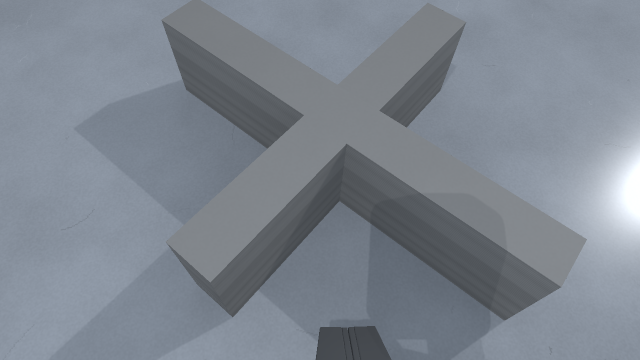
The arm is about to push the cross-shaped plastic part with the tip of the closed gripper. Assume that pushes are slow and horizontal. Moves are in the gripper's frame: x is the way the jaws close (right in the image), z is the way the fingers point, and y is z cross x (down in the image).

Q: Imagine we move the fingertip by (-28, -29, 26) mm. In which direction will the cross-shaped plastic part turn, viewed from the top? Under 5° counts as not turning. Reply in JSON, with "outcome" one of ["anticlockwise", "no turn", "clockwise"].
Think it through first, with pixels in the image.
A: The push goes from (347, 350) to (246, 215).
In the image, it goes mostly up.
The center of mass is at (338, 146). Projected to the push's height, it's at (337, 159).
The push's line passes left of the center of mass.
Pushing up, left of the center of mass, turns it clockwise.
Answer: {"outcome": "clockwise"}
